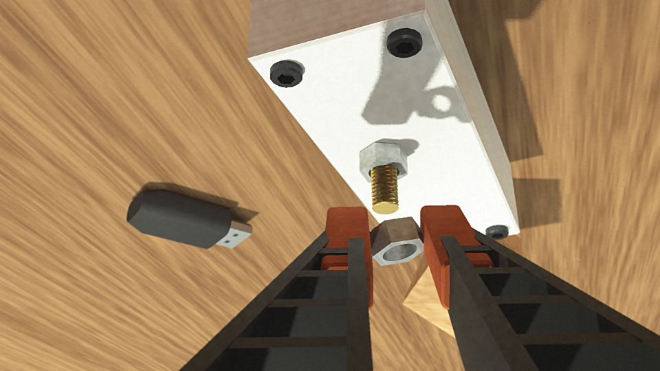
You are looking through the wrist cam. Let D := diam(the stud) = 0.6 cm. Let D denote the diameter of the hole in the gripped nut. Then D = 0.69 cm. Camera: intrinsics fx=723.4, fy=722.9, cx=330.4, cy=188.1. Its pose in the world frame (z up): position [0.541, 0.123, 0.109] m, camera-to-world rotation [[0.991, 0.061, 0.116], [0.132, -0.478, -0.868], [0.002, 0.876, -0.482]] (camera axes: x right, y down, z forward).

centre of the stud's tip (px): (385, 209)
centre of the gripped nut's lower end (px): (392, 229)
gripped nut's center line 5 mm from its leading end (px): (399, 252)
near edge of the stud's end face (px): (385, 202)
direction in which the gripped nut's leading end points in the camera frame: [-0.23, -0.83, 0.50]
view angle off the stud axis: 62.9 degrees
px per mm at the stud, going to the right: 4.6
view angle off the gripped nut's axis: 64.5 degrees
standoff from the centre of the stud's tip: 11 mm
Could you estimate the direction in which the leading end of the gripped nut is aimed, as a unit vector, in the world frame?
[-0.22, -0.07, -0.97]
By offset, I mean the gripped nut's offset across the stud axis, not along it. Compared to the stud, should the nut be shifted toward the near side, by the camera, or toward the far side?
Toward the far side, 12 mm.
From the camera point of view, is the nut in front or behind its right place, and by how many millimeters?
In front, 12 mm
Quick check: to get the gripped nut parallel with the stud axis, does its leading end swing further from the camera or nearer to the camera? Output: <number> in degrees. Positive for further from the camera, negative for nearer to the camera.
-0.9
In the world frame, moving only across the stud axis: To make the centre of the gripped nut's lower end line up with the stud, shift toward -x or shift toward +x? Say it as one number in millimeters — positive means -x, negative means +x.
-1
